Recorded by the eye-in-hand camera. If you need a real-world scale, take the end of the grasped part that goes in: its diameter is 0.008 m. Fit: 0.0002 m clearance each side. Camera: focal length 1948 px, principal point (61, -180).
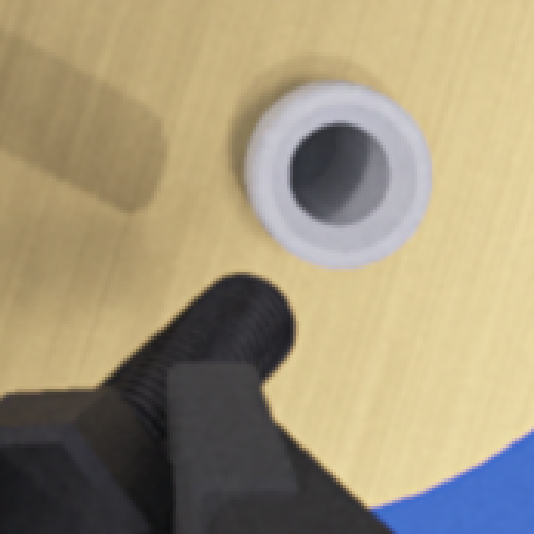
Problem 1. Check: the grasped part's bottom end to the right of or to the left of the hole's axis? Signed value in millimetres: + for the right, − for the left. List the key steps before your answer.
Leading end at (249, 321), hole at (344, 177)
Gap along the axis ≈ 10.2 mm
Pushed straight in, it lands at (225, 290)
Its miss has a component of 118.8 px to the left
Scale that way ≈ 12.44 px/mm
Offset = 118.8 / 12.44 = 9.5 mm
So: -9.5
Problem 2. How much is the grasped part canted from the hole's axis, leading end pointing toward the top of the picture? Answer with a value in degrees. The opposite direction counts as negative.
+8
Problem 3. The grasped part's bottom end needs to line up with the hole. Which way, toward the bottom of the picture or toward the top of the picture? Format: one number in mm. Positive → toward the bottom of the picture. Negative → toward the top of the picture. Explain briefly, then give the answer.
Leading end at (249, 321), hole at (344, 177)
Gap along the axis ≈ 10.2 mm
Pushed straight in, it lands at (225, 290)
Its miss has a component of 111.0 px toward the bottom of the picture
Scale that way ≈ 12.67 px/mm
Offset = 111.0 / 12.67 = 8.8 mm
So: -8.8
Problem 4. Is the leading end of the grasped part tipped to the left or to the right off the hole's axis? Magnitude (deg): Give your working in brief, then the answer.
Leading end at (249, 321)
30 mm back along its center line: (76, 493)
If it were straight, that would be at (342, 441)
The difference has a component of 254.0 px to the left
At about 16.71 px/mm, that's 254.0 / 16.71 = 15.2 mm
Its rear end leans asin(15.2 / 30) = 30° that way, so its leading end points to the right
So: Right, 30°
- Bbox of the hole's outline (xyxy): [292, 125, 395, 230]
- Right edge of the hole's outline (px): (395, 177)
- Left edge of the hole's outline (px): (292, 178)
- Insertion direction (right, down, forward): [-0.09, 0.02, 1.00]
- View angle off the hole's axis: 16°
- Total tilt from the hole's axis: 32°
